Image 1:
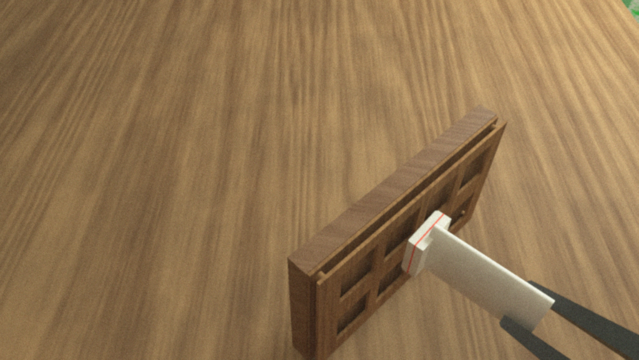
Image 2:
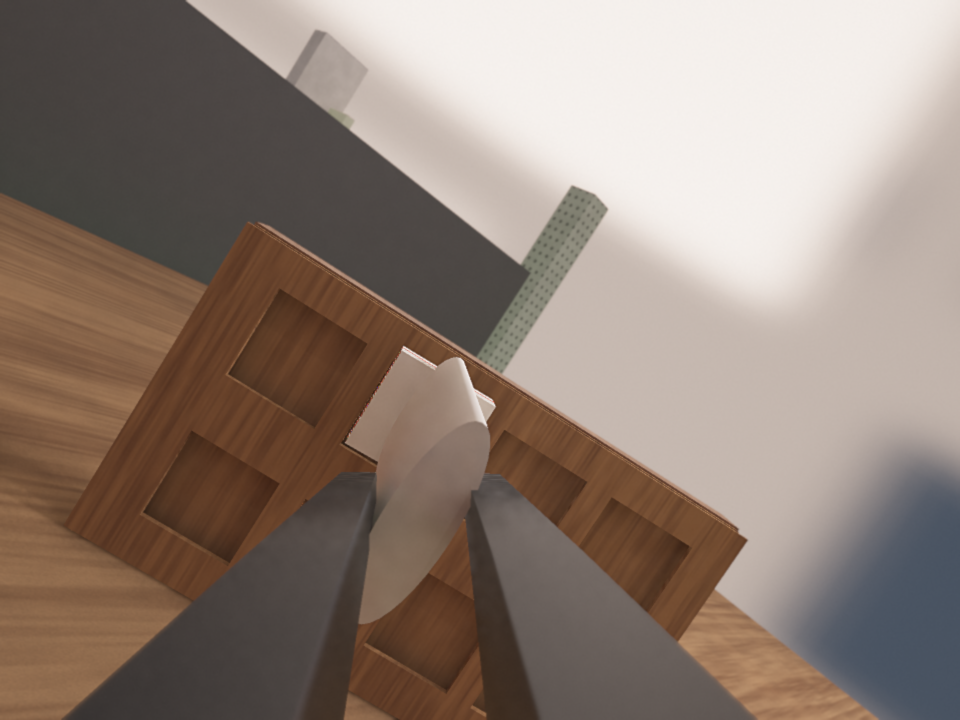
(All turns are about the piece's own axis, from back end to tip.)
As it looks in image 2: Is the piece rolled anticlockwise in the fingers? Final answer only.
No
